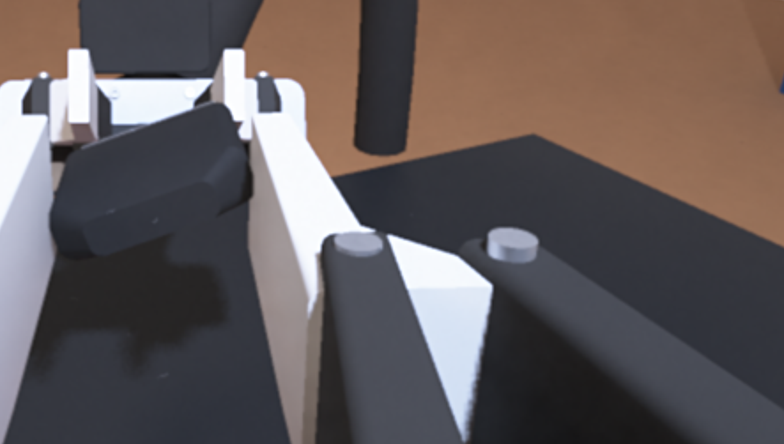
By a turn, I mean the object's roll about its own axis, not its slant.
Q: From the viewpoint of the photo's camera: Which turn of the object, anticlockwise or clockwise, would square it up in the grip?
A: clockwise
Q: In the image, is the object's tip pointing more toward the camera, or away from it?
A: away
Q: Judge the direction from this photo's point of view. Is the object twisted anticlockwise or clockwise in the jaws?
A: anticlockwise
